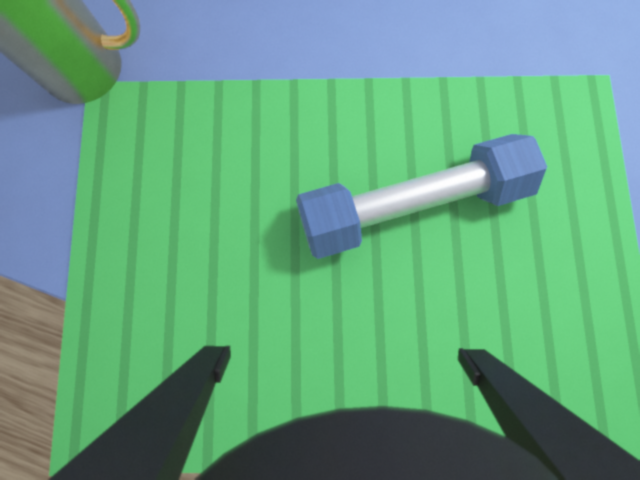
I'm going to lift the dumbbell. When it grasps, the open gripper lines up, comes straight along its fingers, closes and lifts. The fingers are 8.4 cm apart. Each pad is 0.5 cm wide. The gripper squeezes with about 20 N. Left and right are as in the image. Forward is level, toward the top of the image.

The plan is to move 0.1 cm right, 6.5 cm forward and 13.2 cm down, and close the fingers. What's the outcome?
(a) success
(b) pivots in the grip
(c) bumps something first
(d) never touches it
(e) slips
e

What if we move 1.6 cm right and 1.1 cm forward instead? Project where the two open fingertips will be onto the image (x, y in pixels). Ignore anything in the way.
(274, 319) and (497, 322)

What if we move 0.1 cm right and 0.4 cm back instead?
(233, 362) and (460, 365)

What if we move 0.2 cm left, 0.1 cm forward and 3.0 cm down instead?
(241, 342) and (430, 345)

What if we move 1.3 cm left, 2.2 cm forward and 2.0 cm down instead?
(212, 293) and (407, 295)

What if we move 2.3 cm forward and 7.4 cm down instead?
(260, 298) and (410, 300)

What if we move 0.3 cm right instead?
(238, 350) and (465, 353)

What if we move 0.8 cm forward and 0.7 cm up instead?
(228, 328) and (462, 331)
